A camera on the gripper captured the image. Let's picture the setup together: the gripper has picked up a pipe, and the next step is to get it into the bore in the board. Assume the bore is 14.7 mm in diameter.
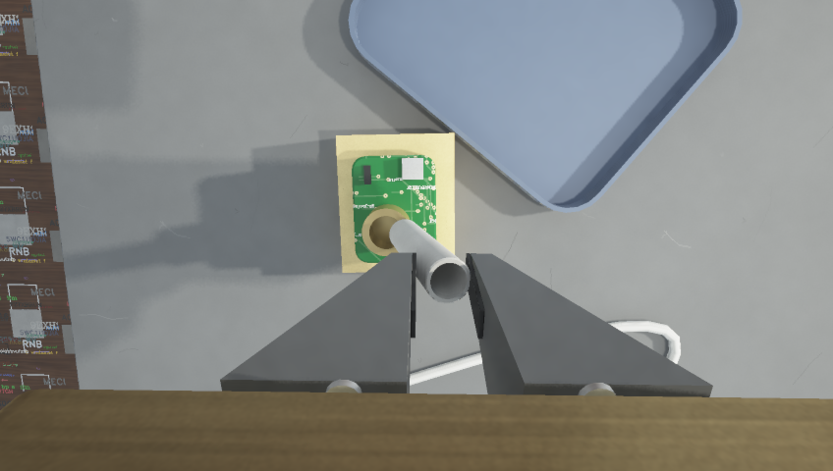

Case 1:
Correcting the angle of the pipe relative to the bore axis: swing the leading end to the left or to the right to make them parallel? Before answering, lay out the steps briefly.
Leading end at (404, 234)
50 mm back along its center line: (430, 262)
If it were straight, that would be at (400, 262)
The difference has a component of 30.6 px to the right
At about 3.13 px/mm, that's 30.6 / 3.13 = 9.8 mm
Its back end leans asin(9.8 / 50) = 11° that way, so its leading end points to the left
So: Right
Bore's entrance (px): (386, 232)
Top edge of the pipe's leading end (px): (404, 219)
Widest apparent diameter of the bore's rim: 34 px
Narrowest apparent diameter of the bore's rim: 33 px
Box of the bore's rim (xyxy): [369, 216, 402, 249]
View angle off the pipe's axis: 14 degrees
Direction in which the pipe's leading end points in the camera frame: [-0.19, -0.18, 0.97]
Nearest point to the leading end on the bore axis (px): (385, 234)
